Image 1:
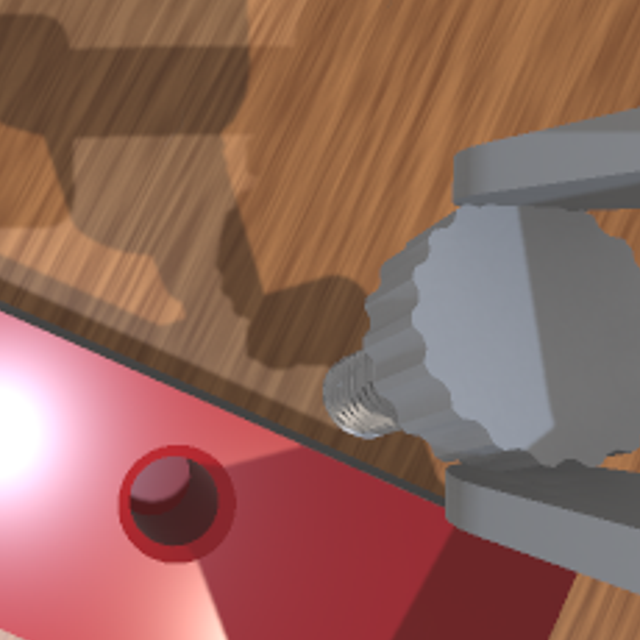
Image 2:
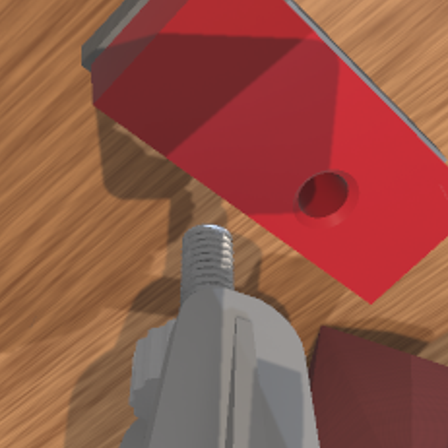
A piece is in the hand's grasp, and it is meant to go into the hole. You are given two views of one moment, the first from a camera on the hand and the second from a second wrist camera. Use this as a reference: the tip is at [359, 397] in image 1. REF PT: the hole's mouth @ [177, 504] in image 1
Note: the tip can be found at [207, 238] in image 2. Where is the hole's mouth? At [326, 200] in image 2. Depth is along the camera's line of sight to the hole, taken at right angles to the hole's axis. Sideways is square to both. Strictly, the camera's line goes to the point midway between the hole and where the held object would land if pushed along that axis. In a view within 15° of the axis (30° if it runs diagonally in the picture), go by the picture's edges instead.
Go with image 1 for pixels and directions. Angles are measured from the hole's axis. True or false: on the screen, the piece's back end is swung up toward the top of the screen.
True
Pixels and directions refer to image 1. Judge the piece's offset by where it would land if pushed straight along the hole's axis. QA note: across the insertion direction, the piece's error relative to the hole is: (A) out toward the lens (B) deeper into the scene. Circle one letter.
B
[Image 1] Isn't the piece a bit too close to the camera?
No
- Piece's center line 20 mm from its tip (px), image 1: [440, 365]
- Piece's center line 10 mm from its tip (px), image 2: [207, 274]
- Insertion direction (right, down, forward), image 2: [-0.24, -0.45, 0.86]
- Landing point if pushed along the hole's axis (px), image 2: [206, 234]
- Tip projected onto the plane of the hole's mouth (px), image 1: [354, 395]
